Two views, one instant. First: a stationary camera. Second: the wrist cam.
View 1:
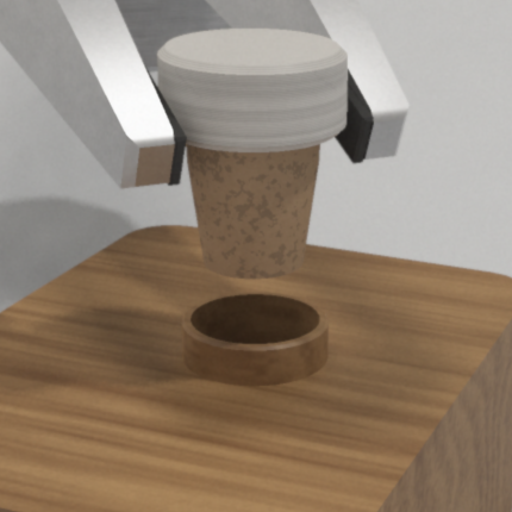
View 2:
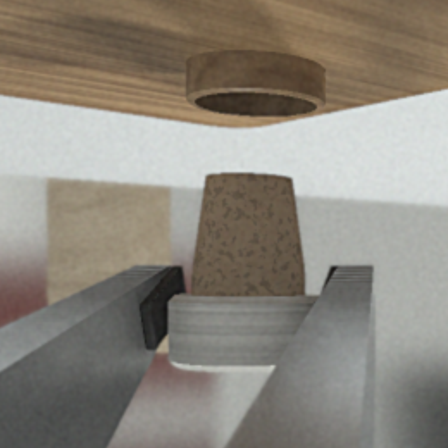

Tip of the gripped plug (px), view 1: [253, 261]
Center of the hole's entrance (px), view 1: [255, 318]
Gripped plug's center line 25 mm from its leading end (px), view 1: [253, 82]
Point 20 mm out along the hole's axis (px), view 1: [256, 183]
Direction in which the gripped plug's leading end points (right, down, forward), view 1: [-0.02, 0.94, 0.33]
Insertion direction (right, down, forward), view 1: [-0.03, 0.94, 0.33]
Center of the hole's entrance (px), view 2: [256, 105]
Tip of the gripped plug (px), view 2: [249, 177]
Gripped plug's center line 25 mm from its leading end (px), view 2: [249, 333]
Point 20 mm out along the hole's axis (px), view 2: [257, 235]
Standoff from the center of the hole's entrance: 10.5 mm
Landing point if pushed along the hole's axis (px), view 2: [249, 110]
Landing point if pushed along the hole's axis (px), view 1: [253, 332]
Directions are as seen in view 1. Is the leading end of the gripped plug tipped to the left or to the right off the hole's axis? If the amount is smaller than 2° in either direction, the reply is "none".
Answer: none
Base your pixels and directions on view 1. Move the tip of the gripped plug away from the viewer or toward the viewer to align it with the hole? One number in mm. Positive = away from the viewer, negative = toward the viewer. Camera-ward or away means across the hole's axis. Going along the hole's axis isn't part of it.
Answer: 5.0
